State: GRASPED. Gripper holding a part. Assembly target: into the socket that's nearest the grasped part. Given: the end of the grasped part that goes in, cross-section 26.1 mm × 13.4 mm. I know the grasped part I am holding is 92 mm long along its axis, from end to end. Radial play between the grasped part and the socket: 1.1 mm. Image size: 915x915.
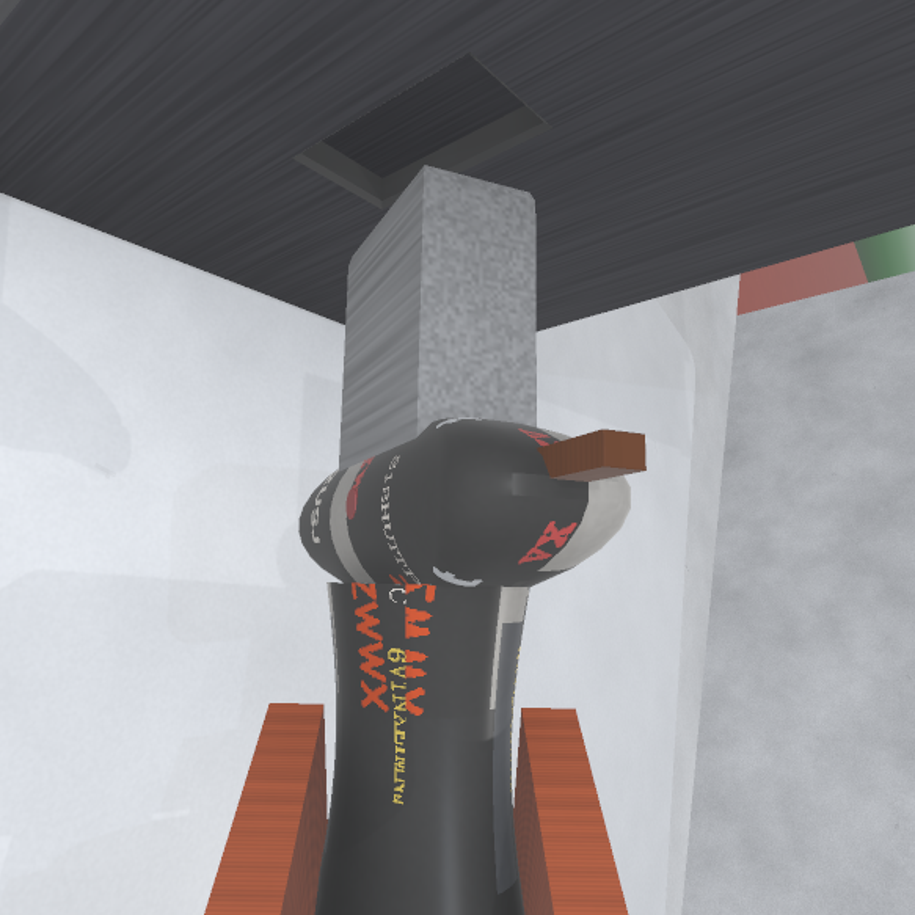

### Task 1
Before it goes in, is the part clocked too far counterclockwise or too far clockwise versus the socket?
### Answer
counterclockwise
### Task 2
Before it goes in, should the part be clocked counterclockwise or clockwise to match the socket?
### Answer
clockwise
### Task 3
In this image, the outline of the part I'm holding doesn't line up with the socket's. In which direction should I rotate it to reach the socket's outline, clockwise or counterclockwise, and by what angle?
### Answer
Clockwise, 26°.
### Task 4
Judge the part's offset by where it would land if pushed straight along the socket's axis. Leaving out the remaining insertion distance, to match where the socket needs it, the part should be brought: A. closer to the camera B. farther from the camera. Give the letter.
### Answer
B
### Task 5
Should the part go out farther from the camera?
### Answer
Yes
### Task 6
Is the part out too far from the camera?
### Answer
No
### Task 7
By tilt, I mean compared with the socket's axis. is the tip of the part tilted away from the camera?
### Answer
no
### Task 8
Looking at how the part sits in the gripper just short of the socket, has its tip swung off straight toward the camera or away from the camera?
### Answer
Its tip has swung 2° toward the camera.
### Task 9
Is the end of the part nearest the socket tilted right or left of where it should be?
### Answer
right
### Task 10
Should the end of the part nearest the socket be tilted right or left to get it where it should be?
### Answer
left
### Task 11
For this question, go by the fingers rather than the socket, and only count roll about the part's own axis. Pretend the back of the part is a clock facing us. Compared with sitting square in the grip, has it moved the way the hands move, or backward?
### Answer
It has moved the way the hands move, 23°.
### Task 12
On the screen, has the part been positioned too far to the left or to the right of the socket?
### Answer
It has been positioned too far to the right.
